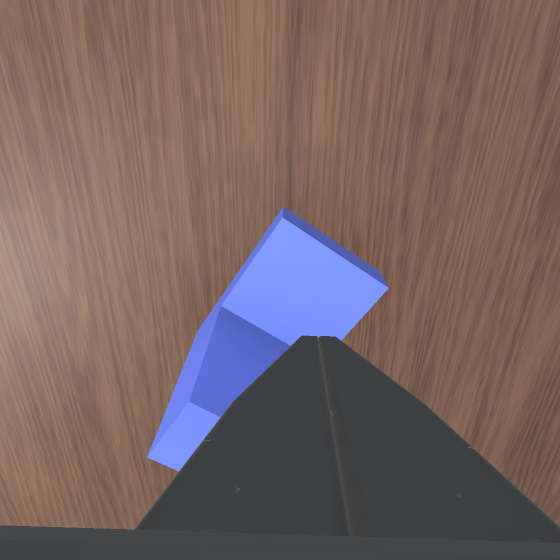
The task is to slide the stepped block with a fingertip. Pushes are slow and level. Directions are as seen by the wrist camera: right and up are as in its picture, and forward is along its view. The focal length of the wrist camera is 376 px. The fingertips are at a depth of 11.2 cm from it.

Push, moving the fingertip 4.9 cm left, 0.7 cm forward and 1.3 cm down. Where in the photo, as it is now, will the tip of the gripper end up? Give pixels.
(162, 383)

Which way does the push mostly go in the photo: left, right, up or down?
left

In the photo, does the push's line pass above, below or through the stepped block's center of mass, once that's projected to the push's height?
Above it

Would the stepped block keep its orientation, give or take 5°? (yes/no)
no

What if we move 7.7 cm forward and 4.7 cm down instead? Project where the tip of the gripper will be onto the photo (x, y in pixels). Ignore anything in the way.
(302, 413)

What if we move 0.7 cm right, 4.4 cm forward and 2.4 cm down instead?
(325, 386)
